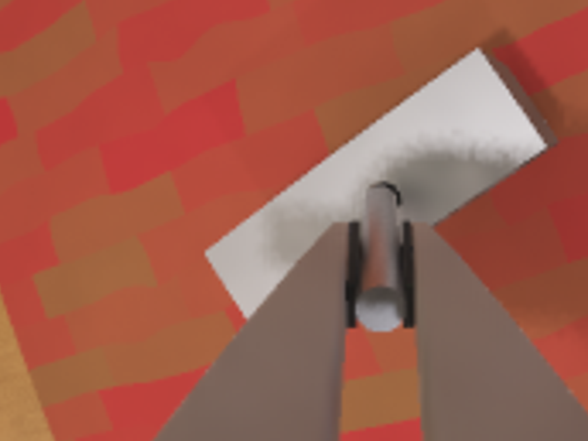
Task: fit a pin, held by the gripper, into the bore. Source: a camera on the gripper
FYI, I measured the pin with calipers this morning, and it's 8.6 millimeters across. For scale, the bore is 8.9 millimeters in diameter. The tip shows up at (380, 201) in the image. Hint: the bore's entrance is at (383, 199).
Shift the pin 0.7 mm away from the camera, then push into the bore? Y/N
No. Tilt the pin's rear end 14 deg up in the image and 13 deg away from the camera, pivoting on its tip. Then make that move, and guide it straight in.
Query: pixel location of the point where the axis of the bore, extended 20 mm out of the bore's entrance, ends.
(359, 207)
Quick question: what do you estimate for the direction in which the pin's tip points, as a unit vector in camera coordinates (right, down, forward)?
[0.00, -0.30, 0.95]
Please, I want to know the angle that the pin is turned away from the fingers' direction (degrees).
10
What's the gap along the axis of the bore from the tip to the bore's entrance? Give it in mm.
Unclear from this far: about 0 to 19 mm. A closer look would help.
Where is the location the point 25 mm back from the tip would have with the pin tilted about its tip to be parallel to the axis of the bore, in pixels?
(350, 212)
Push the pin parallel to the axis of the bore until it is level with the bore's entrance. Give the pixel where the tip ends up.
(385, 200)
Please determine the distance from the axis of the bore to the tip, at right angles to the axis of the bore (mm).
0.7
